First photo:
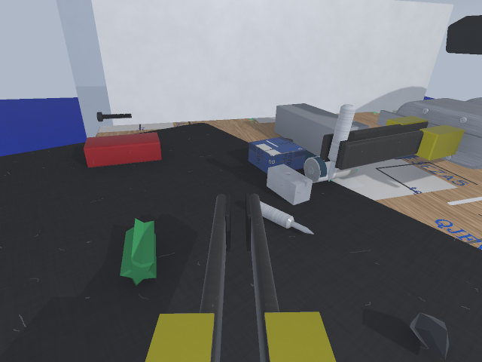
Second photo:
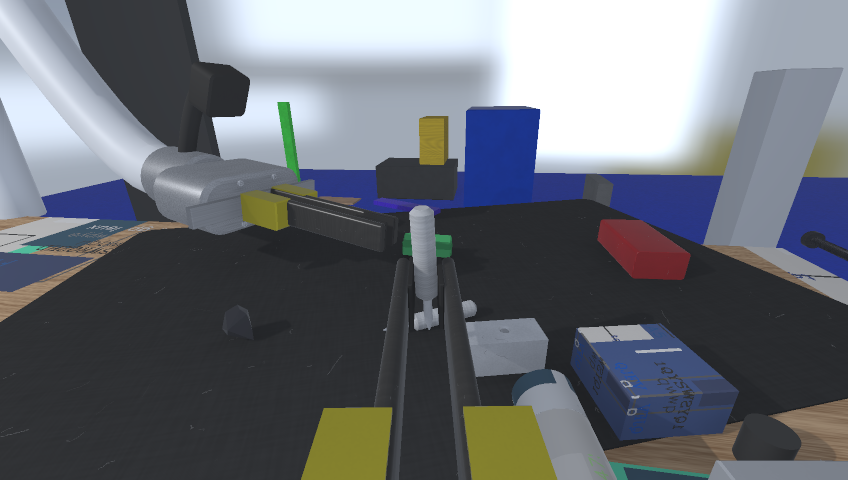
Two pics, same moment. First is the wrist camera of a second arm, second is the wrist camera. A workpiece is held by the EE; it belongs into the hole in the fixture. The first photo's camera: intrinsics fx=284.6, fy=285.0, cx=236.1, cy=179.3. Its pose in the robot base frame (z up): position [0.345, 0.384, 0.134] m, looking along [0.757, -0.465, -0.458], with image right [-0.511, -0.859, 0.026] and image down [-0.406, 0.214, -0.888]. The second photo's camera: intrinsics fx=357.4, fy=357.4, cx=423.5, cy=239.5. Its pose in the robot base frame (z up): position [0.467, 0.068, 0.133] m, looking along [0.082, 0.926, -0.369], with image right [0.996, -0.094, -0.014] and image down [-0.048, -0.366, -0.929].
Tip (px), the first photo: [328, 181]
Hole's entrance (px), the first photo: [287, 173]
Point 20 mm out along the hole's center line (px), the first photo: [290, 153]
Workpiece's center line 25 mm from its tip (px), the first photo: [336, 153]
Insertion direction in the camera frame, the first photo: [-0.03, 0.89, 0.46]
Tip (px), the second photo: [429, 329]
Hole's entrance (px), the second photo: [504, 329]
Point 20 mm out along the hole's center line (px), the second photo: [507, 296]
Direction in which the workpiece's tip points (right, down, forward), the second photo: [0.06, 0.92, 0.40]
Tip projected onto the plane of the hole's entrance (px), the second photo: [429, 344]
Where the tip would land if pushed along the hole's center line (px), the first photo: [326, 190]
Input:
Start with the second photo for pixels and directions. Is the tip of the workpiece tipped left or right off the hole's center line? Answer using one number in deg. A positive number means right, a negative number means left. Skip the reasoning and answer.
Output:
2
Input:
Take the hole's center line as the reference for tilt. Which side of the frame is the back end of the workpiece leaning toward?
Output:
Left
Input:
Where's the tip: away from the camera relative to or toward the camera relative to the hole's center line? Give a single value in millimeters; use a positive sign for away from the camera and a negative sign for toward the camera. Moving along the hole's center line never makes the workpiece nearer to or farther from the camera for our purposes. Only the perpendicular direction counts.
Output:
-17
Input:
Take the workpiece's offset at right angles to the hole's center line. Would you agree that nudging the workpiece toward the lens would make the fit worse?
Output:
Yes
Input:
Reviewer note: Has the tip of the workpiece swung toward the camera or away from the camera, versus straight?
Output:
The tip has swung 2° away from the camera.
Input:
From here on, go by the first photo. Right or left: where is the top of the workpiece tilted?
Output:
right
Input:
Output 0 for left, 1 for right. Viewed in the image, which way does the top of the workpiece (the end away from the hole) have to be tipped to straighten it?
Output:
0
